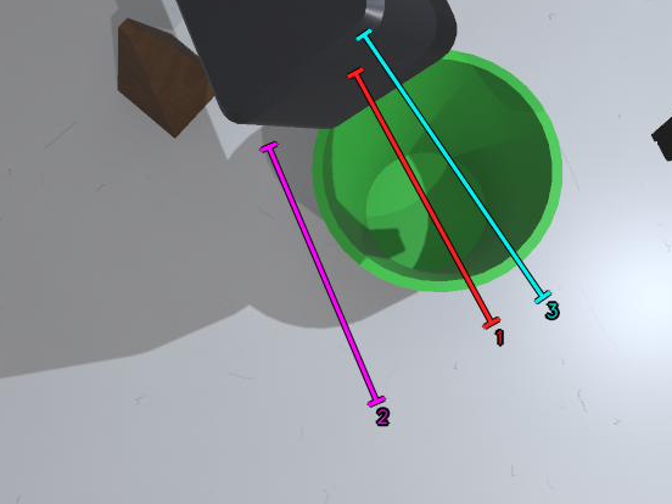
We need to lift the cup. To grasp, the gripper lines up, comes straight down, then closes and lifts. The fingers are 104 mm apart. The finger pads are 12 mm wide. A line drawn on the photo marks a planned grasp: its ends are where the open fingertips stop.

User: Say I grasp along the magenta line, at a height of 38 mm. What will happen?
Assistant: A finger catches its edge, and pushes it aside.
